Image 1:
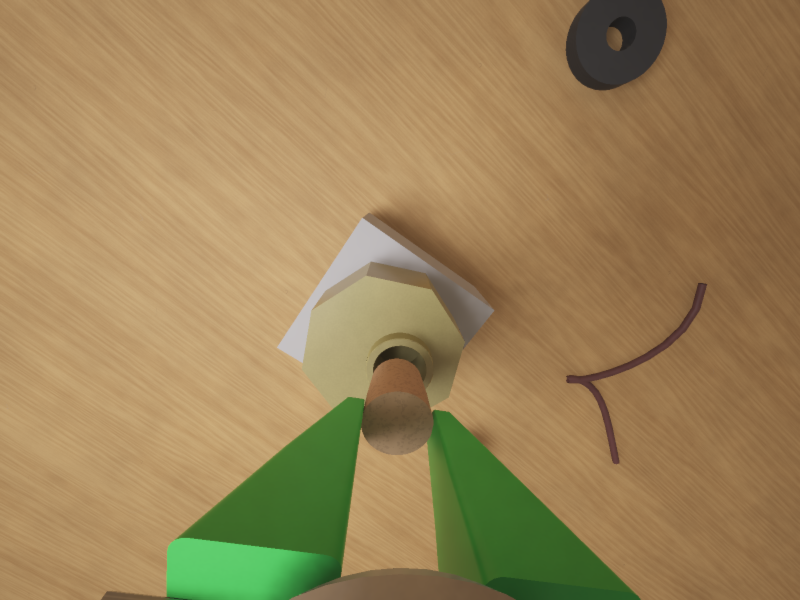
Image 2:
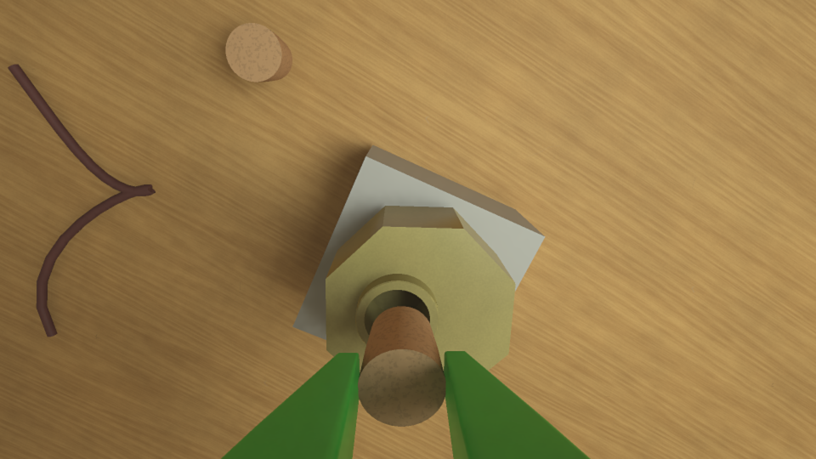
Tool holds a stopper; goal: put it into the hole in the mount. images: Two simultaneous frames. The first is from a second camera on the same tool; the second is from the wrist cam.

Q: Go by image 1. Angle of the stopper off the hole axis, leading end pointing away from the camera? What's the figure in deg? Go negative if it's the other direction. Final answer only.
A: 1

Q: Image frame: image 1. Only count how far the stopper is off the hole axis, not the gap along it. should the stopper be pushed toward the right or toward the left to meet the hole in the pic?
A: toward the right

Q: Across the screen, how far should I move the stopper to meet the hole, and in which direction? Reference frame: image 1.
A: 1.5 mm to the right

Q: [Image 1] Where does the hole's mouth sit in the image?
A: (399, 370)

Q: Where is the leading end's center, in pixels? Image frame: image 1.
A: (396, 381)

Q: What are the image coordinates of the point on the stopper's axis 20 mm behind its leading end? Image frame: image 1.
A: (397, 406)

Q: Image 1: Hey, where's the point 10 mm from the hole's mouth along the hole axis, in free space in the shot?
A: (400, 381)

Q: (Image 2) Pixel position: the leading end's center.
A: (401, 334)

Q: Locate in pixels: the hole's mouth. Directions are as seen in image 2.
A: (397, 320)

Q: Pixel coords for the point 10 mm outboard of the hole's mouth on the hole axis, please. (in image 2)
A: (397, 333)

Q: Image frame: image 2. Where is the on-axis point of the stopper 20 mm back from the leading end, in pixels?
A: (401, 366)

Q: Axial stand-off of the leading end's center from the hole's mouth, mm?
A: 10.7 mm

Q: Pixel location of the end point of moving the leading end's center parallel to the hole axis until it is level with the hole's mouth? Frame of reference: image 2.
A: (401, 320)

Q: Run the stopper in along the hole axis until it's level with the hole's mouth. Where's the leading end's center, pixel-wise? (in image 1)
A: (396, 370)

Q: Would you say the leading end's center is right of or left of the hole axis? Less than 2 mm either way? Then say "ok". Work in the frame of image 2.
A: ok

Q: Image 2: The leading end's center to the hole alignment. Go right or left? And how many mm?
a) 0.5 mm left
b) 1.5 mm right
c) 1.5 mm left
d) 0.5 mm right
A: c
